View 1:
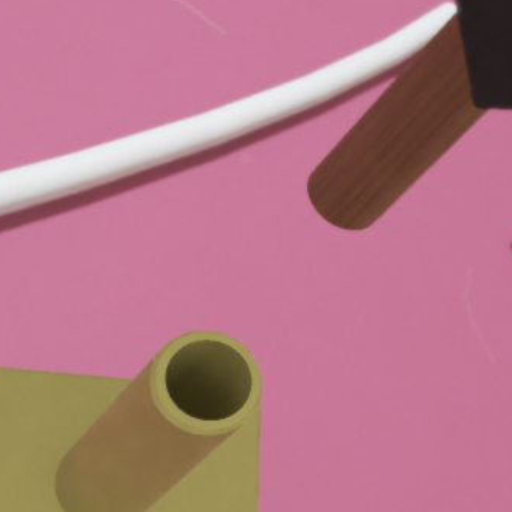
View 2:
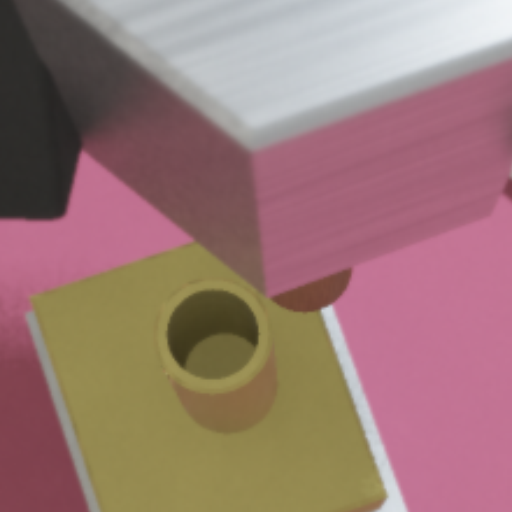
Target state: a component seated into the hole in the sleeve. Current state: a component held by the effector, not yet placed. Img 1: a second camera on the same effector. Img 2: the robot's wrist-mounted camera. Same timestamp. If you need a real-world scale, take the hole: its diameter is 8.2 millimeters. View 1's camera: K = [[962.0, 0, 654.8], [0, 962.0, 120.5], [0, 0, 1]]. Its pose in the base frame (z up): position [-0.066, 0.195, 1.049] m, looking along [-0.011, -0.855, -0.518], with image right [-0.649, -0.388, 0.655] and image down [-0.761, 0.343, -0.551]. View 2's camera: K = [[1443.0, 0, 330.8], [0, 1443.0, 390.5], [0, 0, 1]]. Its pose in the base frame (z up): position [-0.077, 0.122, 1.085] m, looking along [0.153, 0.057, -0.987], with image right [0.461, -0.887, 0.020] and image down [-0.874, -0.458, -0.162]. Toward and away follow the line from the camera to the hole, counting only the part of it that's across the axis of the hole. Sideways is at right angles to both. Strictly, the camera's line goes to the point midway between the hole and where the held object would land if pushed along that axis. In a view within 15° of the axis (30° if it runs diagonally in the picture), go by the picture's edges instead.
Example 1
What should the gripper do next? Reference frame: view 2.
Shift the component 8.0 mm left and 0.5 mm down in the image. Then guide it straight in.
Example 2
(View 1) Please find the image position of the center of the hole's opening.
[209, 379]
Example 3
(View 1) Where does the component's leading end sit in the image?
[341, 199]
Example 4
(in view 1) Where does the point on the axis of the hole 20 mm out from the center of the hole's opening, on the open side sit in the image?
[307, 282]
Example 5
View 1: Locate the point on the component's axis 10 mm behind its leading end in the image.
[398, 139]
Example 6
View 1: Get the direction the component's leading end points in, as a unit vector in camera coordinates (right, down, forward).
[-0.65, 0.55, 0.52]
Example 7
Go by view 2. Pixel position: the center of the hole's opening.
[212, 334]
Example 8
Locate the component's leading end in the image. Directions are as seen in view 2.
[304, 267]
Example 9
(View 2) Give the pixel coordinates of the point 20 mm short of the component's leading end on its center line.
[304, 184]
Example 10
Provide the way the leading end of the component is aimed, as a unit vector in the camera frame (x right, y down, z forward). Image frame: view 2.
[-0.02, 0.16, 0.99]
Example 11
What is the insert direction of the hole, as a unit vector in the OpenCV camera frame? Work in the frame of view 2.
[-0.02, 0.16, 0.99]
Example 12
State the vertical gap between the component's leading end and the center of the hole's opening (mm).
22.1 mm
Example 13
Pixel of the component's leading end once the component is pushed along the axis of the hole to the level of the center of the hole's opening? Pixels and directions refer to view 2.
[303, 328]
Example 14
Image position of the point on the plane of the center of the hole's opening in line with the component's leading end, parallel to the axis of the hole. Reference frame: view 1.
[236, 309]
